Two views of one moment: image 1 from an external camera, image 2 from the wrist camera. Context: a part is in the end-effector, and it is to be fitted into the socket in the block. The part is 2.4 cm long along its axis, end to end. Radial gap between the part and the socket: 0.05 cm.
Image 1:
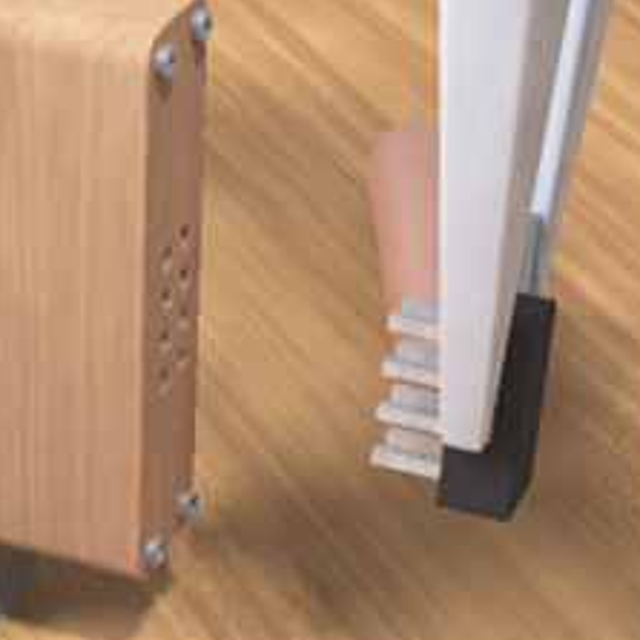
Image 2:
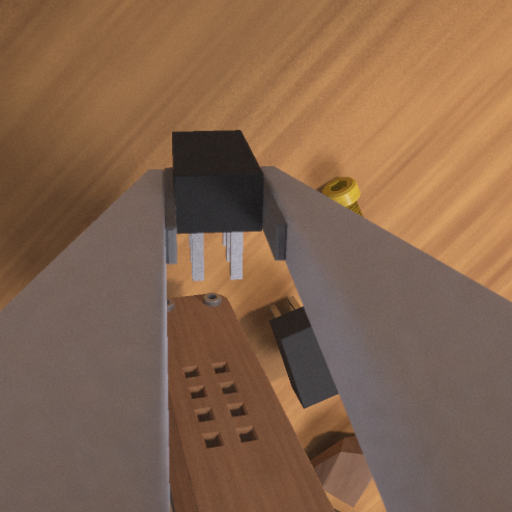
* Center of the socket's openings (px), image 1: (176, 307)
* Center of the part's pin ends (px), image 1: (389, 378)
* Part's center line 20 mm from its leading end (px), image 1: (506, 405)
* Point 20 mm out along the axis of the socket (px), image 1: (287, 332)
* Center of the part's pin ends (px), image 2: (212, 251)
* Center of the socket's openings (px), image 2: (216, 400)
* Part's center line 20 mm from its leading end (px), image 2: (212, 169)
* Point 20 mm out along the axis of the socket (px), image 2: (217, 330)
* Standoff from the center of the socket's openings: 38 mm
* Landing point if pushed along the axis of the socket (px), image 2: (212, 388)
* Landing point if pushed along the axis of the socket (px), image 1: (176, 330)
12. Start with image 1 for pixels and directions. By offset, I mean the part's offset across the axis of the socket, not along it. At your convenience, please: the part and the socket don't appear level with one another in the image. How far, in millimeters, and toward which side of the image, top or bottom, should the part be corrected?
Toward the top, 4 mm
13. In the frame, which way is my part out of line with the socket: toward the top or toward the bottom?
bottom
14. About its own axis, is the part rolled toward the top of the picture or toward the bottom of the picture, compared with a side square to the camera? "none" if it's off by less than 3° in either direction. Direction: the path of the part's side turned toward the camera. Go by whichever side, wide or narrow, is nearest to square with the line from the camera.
Down
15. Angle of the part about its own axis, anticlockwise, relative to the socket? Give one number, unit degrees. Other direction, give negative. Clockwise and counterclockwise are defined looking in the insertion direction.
-9
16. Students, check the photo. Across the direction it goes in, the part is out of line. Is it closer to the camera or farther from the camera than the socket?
Farther
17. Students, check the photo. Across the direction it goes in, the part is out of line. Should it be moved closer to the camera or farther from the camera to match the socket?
Closer
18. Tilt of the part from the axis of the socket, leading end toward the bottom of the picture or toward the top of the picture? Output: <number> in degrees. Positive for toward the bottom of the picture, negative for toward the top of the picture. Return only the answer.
0
